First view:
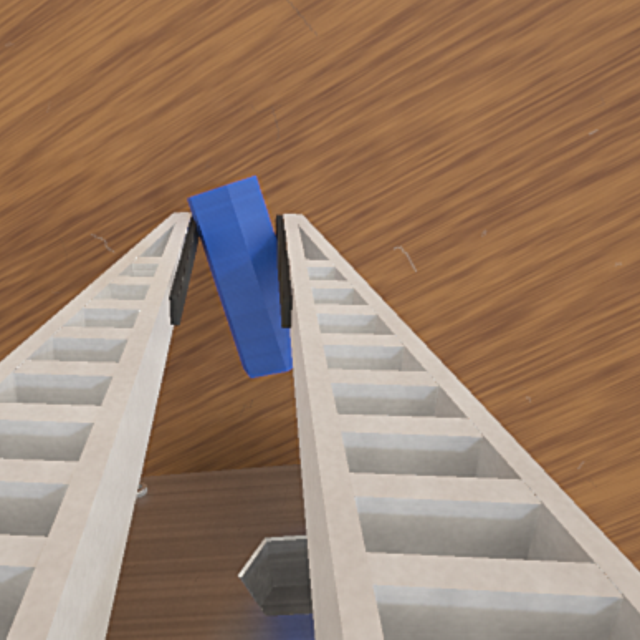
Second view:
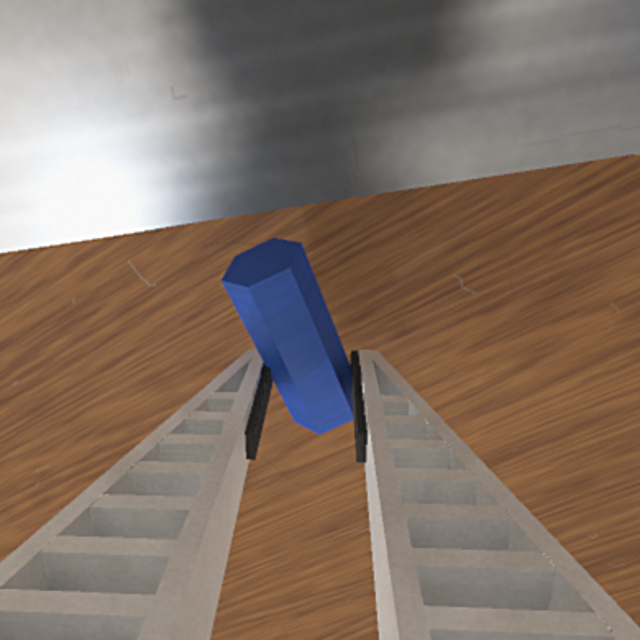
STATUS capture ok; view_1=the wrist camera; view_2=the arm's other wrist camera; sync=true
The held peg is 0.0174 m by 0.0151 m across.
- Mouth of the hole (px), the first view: (292, 572)
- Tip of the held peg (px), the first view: (277, 361)
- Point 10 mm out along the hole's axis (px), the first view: (286, 529)
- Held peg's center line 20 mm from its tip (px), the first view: (250, 279)
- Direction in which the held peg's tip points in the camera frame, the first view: [0.31, 0.95, 0.07]
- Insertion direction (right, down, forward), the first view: [0.15, 0.95, 0.26]
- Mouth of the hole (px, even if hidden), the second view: (204, 126)
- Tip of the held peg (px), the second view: (261, 261)
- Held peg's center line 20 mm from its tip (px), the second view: (296, 338)
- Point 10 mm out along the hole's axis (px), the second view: (222, 205)
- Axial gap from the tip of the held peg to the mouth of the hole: 28.9 mm
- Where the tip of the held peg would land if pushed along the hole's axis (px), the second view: (228, 101)
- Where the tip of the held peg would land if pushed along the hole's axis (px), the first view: (292, 470)
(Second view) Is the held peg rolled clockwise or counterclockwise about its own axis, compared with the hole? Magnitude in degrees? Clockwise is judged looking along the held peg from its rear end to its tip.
15.0° clockwise
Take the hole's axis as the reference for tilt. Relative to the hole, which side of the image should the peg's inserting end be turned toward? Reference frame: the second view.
Right
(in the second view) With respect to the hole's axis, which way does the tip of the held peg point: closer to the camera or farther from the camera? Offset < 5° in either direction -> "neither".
Closer
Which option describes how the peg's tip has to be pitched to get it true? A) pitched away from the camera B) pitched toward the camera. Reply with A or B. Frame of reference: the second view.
A
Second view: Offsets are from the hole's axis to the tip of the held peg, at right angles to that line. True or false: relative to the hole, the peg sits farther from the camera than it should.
True
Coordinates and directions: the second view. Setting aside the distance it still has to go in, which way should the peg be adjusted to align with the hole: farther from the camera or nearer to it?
Nearer
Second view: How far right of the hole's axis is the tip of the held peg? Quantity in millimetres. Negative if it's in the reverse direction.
4.1
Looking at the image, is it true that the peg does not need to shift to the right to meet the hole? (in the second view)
Yes
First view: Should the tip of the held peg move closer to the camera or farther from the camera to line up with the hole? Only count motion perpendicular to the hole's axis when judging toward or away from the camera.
Closer
